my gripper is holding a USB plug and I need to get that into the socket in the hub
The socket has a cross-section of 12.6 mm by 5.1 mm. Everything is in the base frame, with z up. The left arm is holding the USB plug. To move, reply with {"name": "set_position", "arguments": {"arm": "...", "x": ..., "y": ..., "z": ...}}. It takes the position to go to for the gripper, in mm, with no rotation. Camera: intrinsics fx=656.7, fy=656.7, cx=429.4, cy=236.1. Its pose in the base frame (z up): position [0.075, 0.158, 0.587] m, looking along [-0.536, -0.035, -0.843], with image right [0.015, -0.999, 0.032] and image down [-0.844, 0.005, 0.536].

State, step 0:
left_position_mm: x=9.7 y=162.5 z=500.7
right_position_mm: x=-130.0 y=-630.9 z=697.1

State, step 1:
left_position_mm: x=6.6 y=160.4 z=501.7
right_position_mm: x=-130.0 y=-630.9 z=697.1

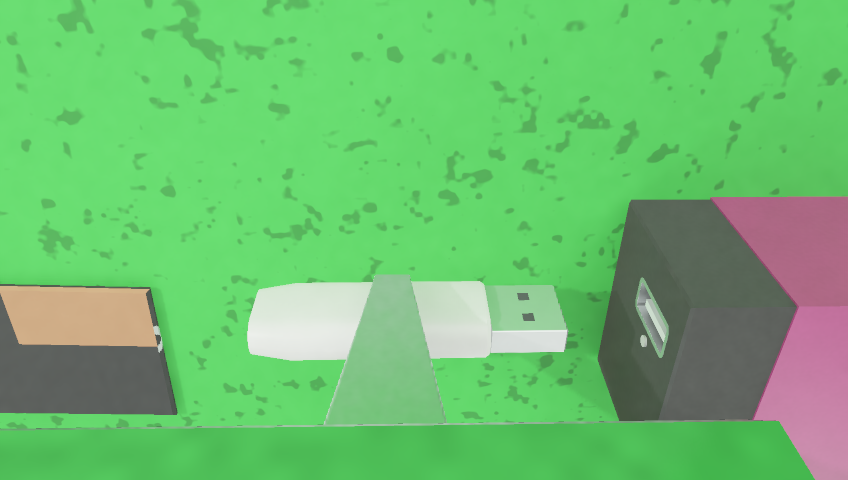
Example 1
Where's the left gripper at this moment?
x=6.6 y=160.4 z=501.7
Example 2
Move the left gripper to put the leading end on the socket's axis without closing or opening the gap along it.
{"name": "set_position", "arguments": {"arm": "left", "x": 6.8, "y": 160.4, "z": 501.9}}
